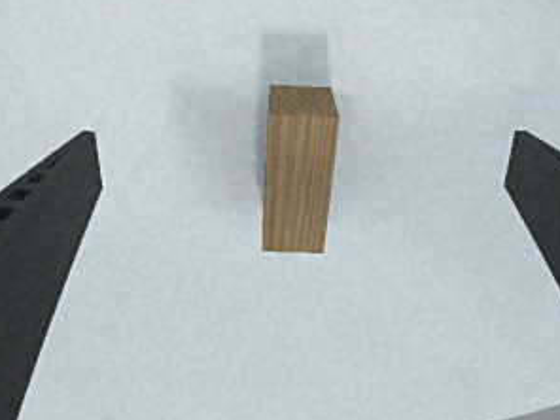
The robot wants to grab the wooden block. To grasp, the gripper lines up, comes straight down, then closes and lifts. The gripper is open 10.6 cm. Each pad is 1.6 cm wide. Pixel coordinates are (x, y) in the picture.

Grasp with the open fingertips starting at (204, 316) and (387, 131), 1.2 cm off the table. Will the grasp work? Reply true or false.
false
